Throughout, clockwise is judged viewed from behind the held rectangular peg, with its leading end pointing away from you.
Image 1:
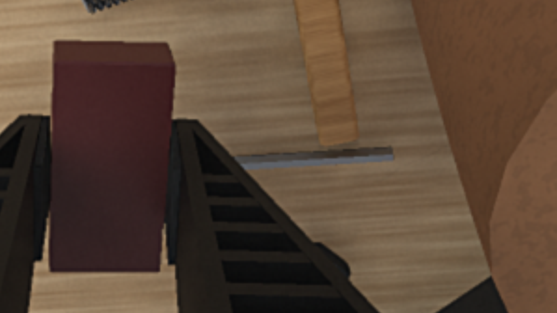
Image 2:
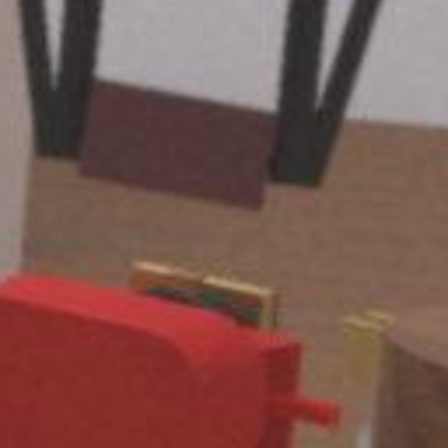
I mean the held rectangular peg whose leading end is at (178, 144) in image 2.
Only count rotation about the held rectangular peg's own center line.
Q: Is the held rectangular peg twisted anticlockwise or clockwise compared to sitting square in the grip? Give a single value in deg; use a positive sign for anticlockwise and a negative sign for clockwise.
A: +5
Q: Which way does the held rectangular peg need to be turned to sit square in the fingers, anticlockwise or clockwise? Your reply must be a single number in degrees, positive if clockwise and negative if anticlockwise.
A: +5
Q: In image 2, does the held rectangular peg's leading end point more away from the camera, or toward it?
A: toward
